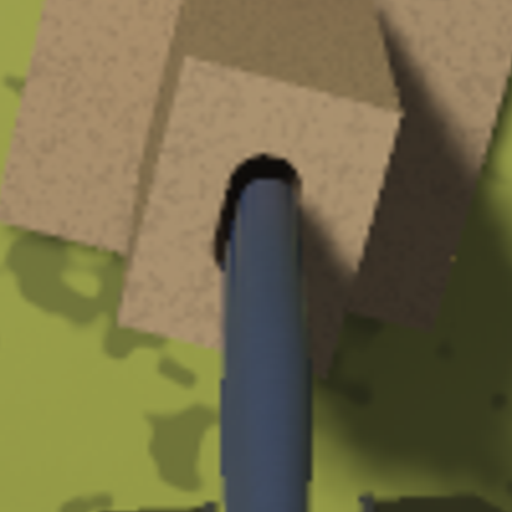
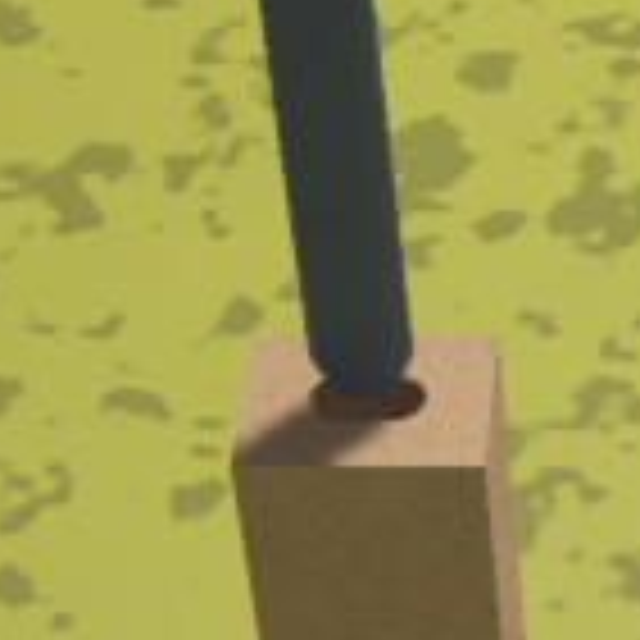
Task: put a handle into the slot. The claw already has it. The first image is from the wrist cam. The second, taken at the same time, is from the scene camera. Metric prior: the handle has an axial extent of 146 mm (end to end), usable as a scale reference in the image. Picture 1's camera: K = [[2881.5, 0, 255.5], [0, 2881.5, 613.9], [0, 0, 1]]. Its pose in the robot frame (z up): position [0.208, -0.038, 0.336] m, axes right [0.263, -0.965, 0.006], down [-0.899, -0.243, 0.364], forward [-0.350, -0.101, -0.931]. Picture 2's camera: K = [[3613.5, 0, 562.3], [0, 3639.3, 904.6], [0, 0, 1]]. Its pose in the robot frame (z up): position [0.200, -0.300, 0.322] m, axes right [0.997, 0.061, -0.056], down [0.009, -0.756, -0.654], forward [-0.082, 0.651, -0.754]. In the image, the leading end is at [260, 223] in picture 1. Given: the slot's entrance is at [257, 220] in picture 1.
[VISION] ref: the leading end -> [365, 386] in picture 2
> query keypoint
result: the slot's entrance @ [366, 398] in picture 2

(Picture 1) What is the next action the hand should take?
It's lined up and straight, so push it straight in.
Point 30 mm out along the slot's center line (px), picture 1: [259, 319]
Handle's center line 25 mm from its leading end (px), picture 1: [262, 305]
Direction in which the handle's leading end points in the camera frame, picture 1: [-0.01, -0.36, 0.93]
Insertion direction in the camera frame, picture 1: [-0.01, -0.36, 0.93]
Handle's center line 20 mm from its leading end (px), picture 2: [342, 208]
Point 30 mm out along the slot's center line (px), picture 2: [331, 126]
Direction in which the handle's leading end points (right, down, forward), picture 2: [0.06, 0.65, 0.75]
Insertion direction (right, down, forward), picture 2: [0.06, 0.65, 0.75]
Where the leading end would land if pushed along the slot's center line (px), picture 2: [367, 400]
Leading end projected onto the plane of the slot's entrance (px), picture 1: [260, 219]

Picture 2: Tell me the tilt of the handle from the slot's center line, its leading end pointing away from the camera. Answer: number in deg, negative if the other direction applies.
0
